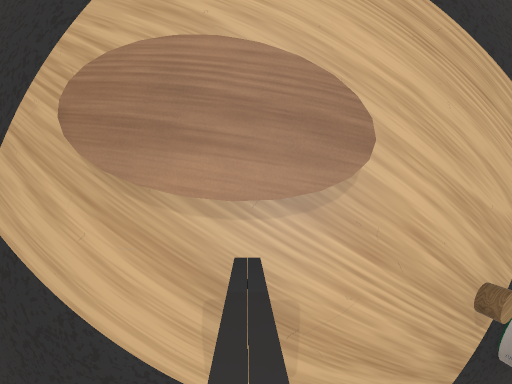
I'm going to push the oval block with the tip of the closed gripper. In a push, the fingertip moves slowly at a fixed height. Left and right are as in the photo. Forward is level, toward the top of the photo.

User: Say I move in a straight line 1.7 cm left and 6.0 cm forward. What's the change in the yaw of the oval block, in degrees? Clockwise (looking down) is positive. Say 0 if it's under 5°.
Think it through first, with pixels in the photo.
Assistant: The push goes from [247, 267] to [208, 131].
In the photo, it goes mostly up.
The center of mass is at [202, 114].
The push's line passes through the center of mass.
Pushing up, through the center of mass, slides it with almost no turn.
Answer: 0

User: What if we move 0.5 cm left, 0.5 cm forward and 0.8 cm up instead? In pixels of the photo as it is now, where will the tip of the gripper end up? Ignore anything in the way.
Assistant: [234, 259]

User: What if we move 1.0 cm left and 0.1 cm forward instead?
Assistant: [224, 265]
